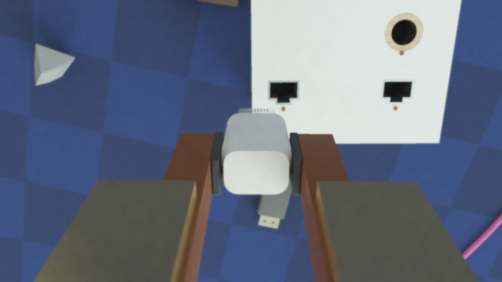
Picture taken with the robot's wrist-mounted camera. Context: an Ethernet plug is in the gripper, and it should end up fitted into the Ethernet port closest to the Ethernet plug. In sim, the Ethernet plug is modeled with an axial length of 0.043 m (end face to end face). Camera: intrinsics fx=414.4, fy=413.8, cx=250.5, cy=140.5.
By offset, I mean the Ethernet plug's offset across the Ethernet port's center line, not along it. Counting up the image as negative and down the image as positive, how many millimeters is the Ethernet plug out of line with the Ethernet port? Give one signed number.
-2 mm
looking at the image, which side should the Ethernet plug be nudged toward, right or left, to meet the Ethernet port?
right
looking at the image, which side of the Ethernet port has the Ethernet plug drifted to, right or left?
left
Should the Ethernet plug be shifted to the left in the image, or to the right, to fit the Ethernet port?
It should be shifted to the right.
